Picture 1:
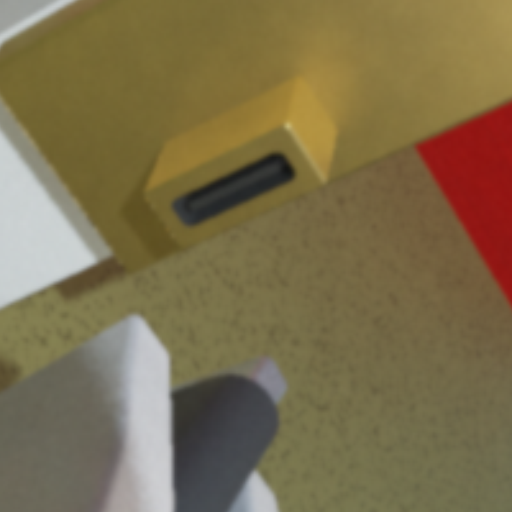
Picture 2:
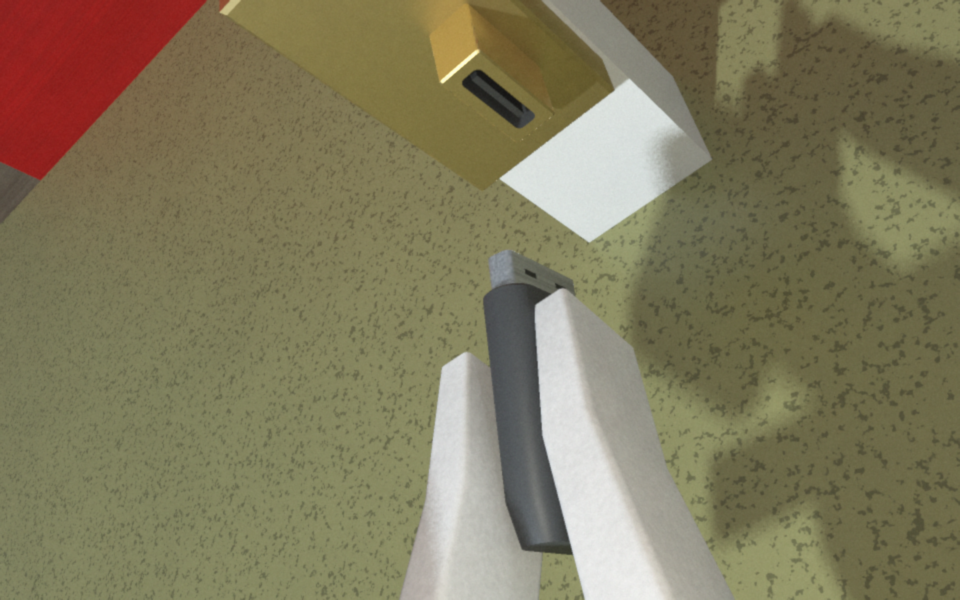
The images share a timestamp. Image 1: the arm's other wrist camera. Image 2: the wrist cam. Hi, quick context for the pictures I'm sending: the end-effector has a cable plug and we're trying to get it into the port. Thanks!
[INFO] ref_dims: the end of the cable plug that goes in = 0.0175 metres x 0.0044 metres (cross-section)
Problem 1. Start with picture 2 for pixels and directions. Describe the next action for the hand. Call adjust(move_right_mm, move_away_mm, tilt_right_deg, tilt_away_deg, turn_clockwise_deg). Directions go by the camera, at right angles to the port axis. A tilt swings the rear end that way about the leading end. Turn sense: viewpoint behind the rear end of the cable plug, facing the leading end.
adjust(2.3, 5.1, 6, -12, 0)

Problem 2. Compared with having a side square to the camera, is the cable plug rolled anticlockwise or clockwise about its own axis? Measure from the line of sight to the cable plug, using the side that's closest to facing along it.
Anticlockwise

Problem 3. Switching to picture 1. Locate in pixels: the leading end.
[210, 394]

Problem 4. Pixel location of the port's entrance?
[232, 190]

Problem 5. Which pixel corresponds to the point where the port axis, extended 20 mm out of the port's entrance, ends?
[206, 273]

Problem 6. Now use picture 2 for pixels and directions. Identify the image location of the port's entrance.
[499, 100]

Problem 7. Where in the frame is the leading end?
[531, 269]

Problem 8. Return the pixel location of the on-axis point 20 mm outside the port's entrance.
[519, 173]

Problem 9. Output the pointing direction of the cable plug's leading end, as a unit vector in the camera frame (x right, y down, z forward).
[-0.10, -0.90, 0.42]

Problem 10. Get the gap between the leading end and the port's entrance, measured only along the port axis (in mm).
45.6

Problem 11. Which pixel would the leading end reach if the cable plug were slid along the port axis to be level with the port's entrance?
[482, 82]

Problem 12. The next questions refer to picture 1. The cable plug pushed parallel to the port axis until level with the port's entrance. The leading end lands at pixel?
[270, 176]

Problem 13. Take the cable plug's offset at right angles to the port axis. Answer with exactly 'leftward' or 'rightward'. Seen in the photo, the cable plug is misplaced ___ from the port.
rightward

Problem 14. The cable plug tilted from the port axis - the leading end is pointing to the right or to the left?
Right

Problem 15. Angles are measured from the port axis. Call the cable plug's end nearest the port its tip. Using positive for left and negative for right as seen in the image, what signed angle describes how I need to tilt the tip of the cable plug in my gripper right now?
13°
